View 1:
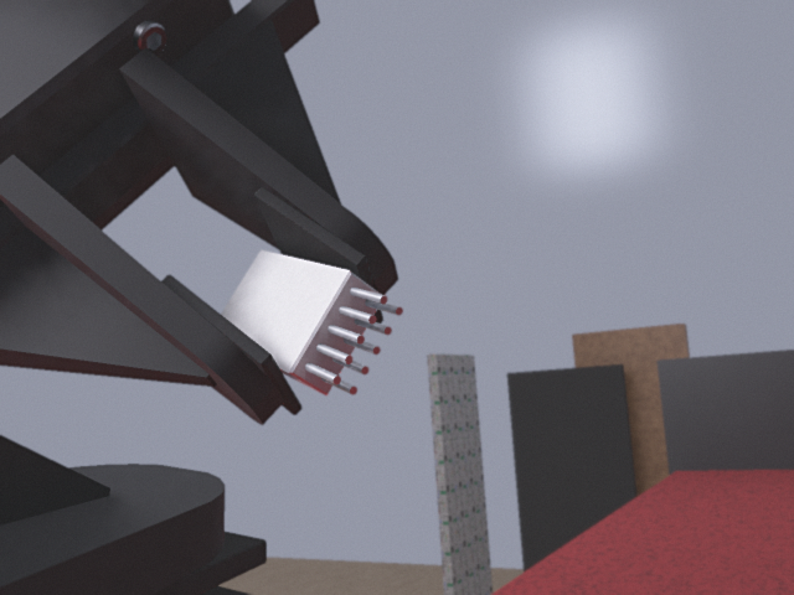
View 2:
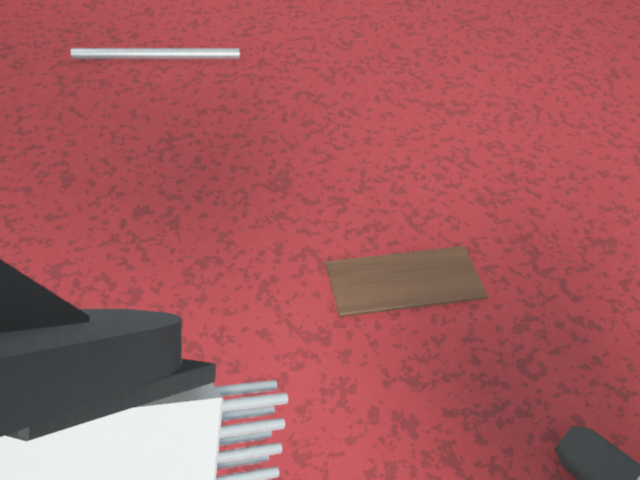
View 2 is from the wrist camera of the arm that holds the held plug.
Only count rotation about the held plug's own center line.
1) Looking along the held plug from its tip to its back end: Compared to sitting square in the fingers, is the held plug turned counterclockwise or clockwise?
counterclockwise

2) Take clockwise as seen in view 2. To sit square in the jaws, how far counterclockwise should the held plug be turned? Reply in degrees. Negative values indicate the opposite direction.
14

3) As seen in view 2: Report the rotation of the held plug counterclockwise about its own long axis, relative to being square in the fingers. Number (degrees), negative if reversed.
-14

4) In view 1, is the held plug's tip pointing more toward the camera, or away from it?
toward
